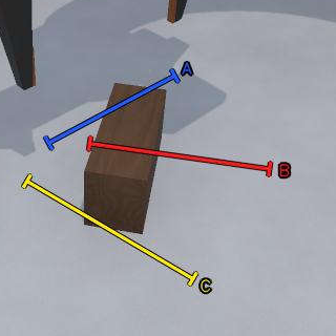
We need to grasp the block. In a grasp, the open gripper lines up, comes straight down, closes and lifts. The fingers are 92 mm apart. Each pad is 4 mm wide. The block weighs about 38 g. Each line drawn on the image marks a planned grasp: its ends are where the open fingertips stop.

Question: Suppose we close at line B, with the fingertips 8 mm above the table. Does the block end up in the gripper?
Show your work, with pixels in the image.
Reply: Open fingertips: [89, 143] and [269, 169]
Way in: clear.
The fingers overlap it by 25 mm from their tips.
Width at the pads: 29 mm
Once gripped, the pads press on it about 15° from head-on.
Weight: about 38 g
Center of mass: [127, 153], 13 mm horizontally from the middle of where it's gripped
The pads can hold that.
Answer: Yes
